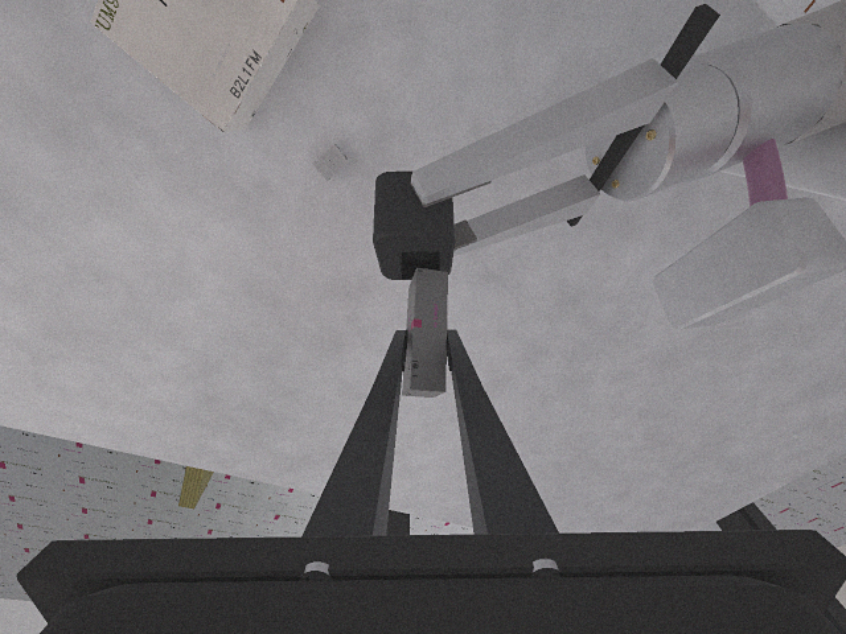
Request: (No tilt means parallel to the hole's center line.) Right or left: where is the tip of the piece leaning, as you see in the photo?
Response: right

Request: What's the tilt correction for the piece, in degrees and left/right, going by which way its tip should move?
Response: 3° left

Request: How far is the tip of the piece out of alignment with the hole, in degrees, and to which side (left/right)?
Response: 3 degrees, right

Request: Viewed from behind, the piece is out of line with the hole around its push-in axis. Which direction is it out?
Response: Clockwise

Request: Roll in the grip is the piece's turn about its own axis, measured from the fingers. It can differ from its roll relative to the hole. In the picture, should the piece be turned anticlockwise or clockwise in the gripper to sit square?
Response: anticlockwise

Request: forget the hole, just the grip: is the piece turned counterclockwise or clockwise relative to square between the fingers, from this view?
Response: clockwise

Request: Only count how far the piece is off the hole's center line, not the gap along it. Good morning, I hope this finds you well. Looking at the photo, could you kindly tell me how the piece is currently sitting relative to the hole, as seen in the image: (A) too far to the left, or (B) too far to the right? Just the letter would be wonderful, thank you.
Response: B
